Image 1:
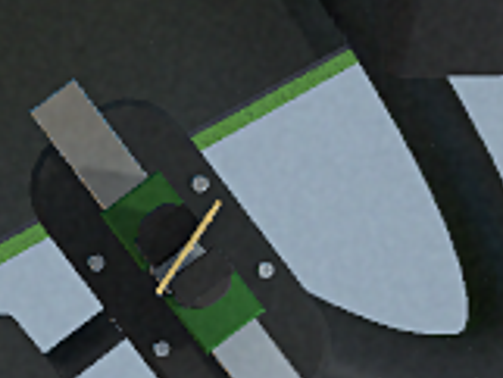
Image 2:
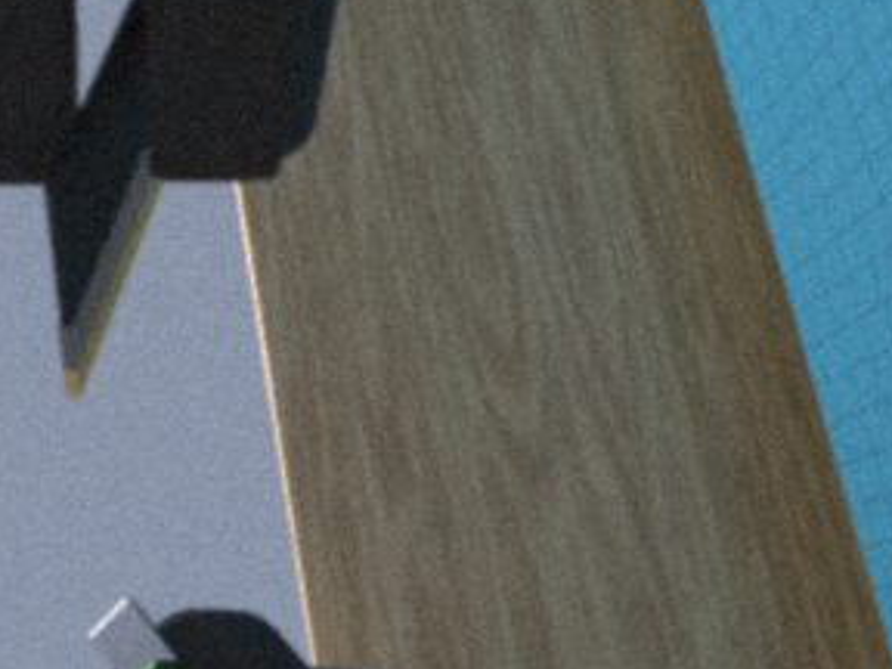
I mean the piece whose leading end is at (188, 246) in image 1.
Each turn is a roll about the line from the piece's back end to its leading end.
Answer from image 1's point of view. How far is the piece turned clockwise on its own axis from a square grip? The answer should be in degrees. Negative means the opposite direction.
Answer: -19

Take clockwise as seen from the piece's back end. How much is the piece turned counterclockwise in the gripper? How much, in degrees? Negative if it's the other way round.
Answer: -19

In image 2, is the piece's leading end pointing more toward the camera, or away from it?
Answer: Away
